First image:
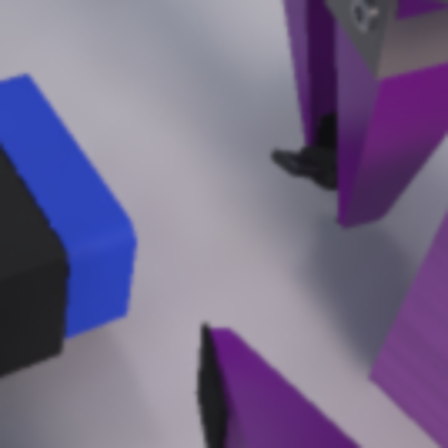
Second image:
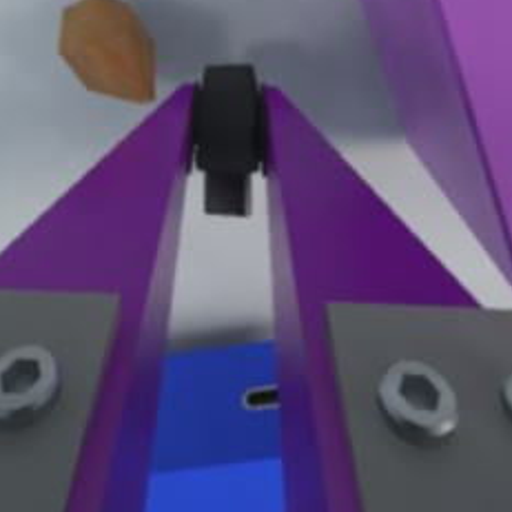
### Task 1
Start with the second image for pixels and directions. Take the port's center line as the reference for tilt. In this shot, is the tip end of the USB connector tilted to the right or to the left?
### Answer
It's tilted to the left.
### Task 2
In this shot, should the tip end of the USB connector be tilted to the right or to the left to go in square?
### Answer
It should be tilted to the right.
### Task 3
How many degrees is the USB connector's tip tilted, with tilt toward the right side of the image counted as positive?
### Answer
-13°
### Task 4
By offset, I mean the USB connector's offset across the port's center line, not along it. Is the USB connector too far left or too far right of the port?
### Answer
left
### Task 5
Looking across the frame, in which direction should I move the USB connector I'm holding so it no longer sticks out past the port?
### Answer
To the right.
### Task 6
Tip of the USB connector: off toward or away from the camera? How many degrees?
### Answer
Toward, 20°
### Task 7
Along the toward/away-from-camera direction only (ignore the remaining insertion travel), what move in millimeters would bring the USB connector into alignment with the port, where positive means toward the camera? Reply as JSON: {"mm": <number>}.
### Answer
{"mm": -1.0}
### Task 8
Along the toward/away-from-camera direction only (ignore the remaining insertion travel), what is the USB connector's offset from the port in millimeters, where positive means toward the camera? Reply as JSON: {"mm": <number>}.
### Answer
{"mm": 1.0}
